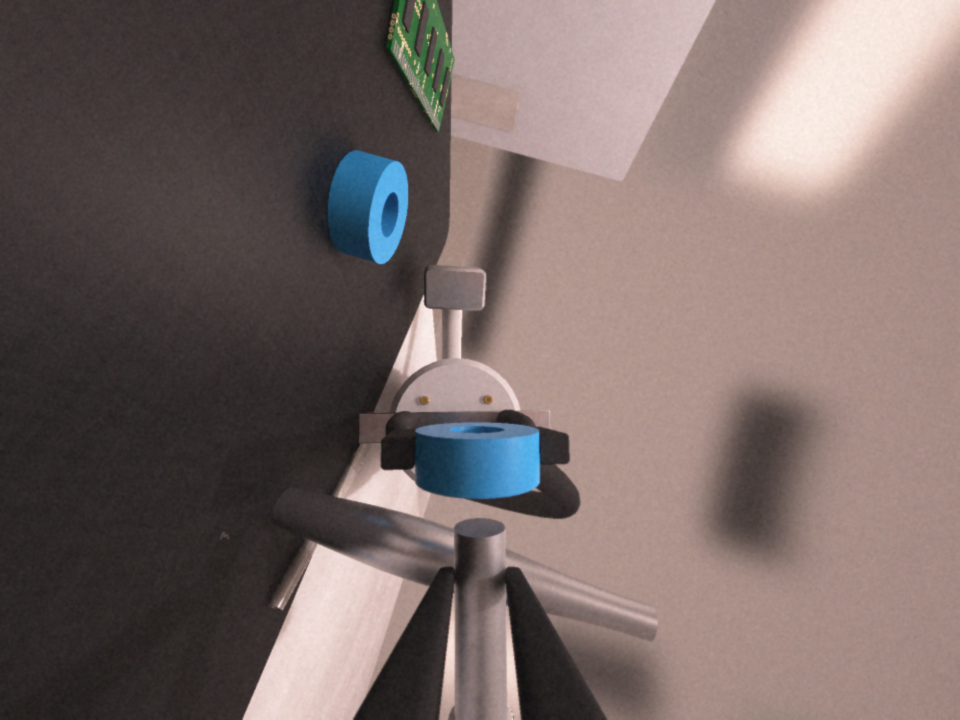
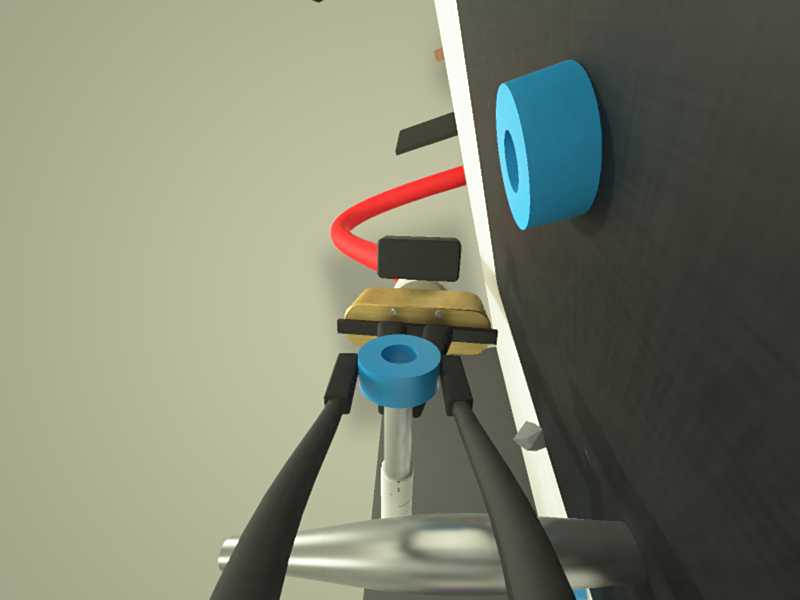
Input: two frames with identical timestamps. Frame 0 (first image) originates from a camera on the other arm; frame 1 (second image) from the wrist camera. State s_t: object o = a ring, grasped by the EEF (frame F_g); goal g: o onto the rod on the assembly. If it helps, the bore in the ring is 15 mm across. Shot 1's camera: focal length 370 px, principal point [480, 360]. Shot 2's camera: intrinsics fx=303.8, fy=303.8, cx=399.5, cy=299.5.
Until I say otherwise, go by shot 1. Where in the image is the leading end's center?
[477, 479]

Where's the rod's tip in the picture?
[479, 527]

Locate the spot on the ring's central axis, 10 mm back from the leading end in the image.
[477, 442]

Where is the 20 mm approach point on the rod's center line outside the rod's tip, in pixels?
[478, 448]

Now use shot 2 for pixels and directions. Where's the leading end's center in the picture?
[399, 381]

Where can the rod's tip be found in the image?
[398, 393]

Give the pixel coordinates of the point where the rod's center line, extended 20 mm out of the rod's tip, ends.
[399, 355]

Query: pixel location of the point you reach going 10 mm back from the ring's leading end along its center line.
[399, 361]

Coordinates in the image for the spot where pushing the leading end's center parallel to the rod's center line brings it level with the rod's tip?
[398, 401]

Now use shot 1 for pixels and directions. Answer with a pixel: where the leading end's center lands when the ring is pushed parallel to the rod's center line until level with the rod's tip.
[477, 519]

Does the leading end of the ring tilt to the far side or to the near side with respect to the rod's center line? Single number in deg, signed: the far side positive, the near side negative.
1

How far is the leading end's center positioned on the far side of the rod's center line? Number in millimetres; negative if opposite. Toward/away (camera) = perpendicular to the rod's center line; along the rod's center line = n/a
5.2

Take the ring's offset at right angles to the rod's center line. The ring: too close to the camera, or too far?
Too far

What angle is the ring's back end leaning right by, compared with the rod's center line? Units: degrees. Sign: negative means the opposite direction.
1
